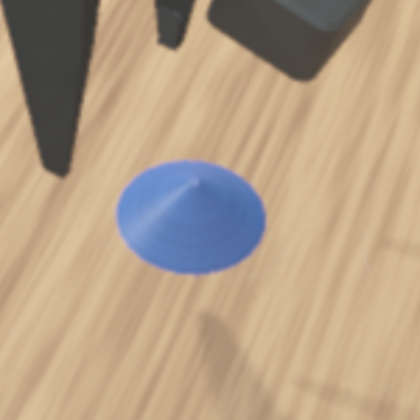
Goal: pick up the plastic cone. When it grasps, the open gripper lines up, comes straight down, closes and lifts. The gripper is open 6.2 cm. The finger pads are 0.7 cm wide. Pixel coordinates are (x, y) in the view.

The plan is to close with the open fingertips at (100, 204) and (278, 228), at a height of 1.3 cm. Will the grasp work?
No
